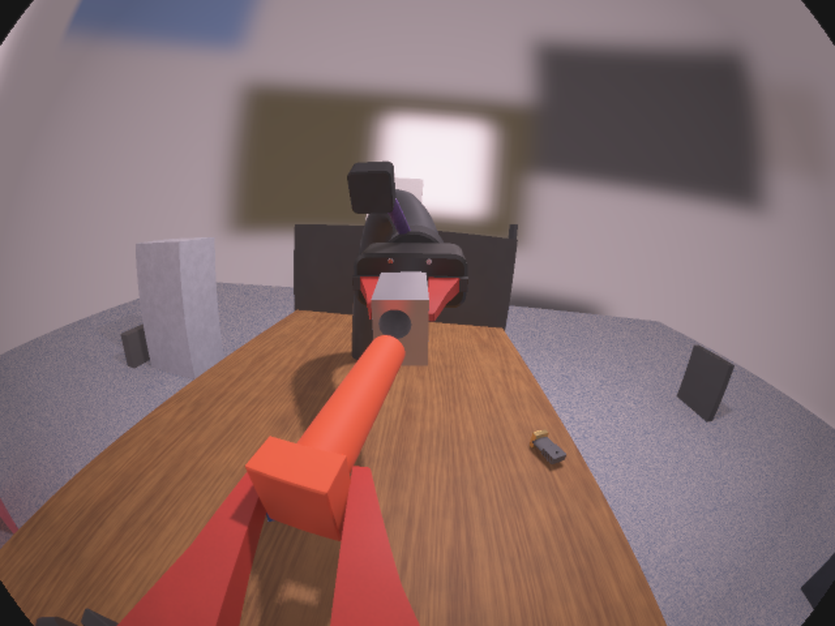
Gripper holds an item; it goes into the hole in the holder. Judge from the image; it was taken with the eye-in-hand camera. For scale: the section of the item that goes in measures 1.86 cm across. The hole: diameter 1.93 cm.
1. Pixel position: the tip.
(387, 352)

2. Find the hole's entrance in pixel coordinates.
(394, 324)

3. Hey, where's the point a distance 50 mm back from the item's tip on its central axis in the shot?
(352, 409)

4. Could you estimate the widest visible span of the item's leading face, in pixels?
36 px

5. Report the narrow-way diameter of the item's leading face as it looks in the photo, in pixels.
31 px

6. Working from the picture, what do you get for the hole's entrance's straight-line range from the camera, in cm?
18.1 cm

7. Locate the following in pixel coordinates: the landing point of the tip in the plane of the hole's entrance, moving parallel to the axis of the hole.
(391, 327)

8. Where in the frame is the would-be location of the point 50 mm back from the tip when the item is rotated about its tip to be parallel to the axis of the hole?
(376, 420)

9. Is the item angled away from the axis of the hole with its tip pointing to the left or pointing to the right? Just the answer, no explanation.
right

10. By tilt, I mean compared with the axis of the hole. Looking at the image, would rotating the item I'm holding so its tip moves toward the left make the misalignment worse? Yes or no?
No

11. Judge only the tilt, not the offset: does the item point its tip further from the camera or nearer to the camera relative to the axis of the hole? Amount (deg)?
further, 3°

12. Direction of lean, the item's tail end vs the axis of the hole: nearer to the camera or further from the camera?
nearer

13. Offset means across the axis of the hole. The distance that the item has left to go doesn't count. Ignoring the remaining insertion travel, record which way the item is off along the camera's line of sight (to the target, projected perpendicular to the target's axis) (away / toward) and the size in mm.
Away, 2.3 mm

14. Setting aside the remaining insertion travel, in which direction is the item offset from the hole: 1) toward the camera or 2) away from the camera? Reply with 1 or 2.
2
